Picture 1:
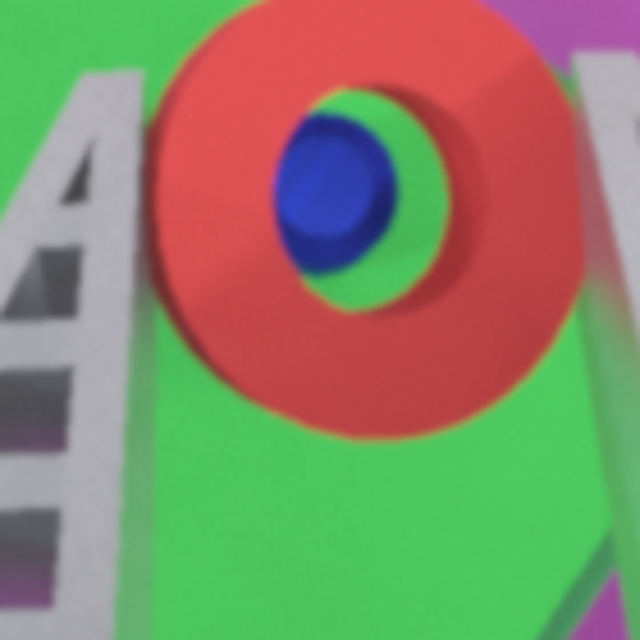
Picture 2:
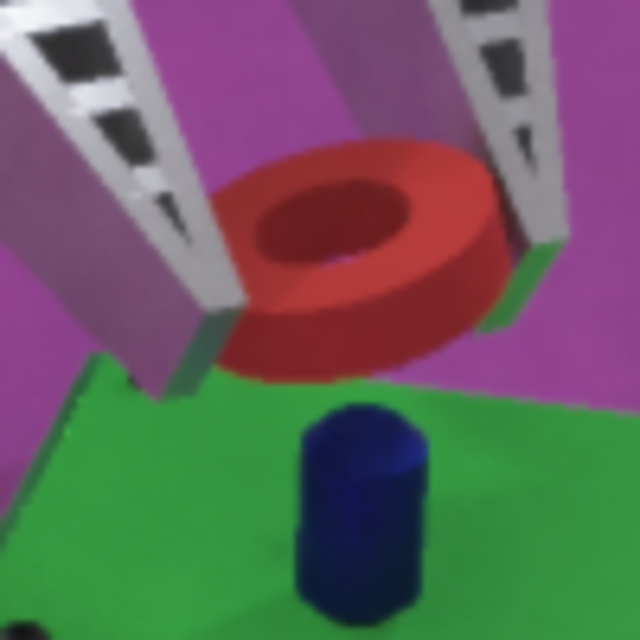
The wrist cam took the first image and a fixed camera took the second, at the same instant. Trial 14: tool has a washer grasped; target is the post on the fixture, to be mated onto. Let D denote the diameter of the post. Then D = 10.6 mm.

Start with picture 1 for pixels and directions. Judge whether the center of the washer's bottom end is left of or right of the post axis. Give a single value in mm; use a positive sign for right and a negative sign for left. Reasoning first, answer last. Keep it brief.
Bottom at [346, 198], post at [323, 186]
Gap along the axis ≈ 10.9 mm
Pushed straight on, it lands at [339, 212]
Its miss has a component of 15.1 px right
Scale that way ≈ 14.79 px/mm
Offset = 15.1 / 14.79 = 1.0 mm
Answer: 1.0
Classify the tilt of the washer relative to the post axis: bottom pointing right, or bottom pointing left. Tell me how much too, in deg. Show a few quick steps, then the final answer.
Bottom at [346, 198]
10 mm back along its center line: [398, 198]
If it were straight, that would be at [355, 183]
The difference has a component of 43.7 px right
At about 17.74 px/mm, that's 43.7 / 17.74 = 2.5 mm
Its back end leans asin(2.5 / 10) = 14° that way, so its bottom points left
Answer: left, 14°
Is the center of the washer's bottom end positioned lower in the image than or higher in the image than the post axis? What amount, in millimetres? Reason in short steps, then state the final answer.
Bottom at [346, 198], post at [323, 186]
Gap along the axis ≈ 10.9 mm
Pushed straight on, it lands at [339, 212]
Its miss has a component of 26.6 px down in the image
Scale that way ≈ 15.21 px/mm
Offset = 26.6 / 15.21 = 1.7 mm
Answer: lower, 1.7 mm
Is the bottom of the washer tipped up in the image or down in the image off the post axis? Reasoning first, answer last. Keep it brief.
Bottom at [346, 198]
10 mm back along its center line: [398, 198]
If it were straight, that would be at [355, 183]
The difference has a component of 14.1 px down in the image
At about 18.21 px/mm, that's 14.1 / 18.21 = 0.8 mm
Its back end leans asin(0.8 / 10) = 5° that way, so its bottom points up in the image
Answer: up
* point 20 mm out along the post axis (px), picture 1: [335, 153]
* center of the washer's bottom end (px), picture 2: [350, 296]
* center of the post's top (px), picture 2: [365, 422]
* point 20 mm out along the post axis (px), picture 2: [377, 201]
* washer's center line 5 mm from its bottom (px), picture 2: [337, 243]
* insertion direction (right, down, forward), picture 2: [-0.04, 0.90, 0.44]
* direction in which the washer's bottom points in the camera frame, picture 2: [0.22, 0.86, 0.47]
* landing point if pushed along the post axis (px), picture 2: [344, 415]
